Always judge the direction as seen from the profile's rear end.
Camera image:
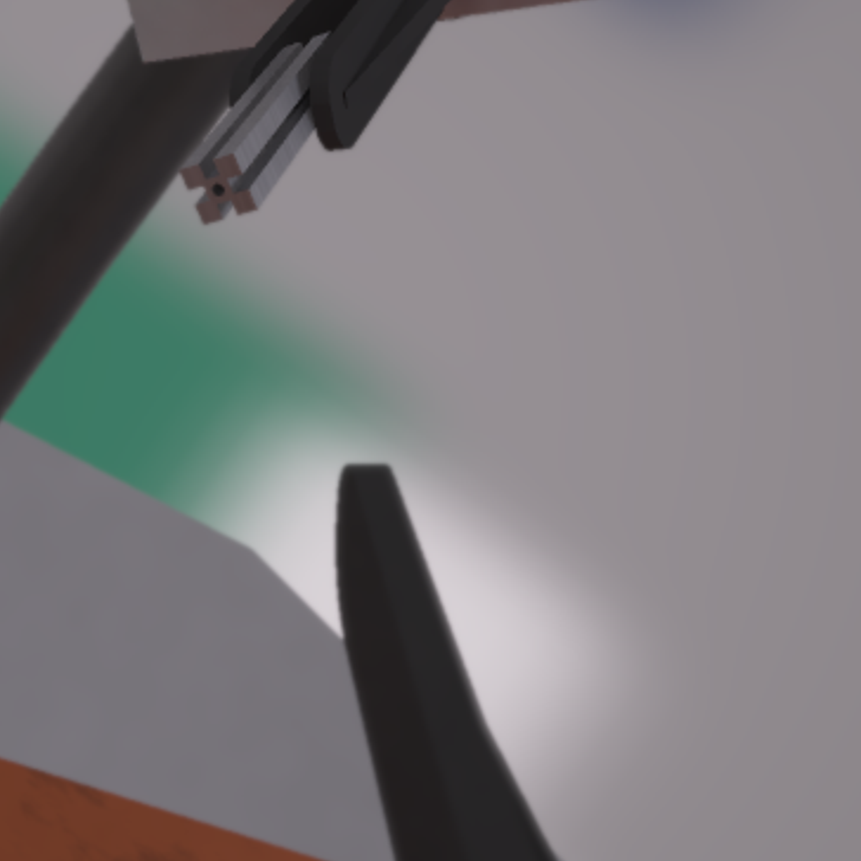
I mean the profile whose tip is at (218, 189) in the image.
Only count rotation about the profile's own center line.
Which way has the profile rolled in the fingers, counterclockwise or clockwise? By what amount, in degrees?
Clockwise, 10.3 degrees
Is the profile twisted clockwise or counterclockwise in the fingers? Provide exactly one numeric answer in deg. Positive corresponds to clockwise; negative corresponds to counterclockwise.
10.3
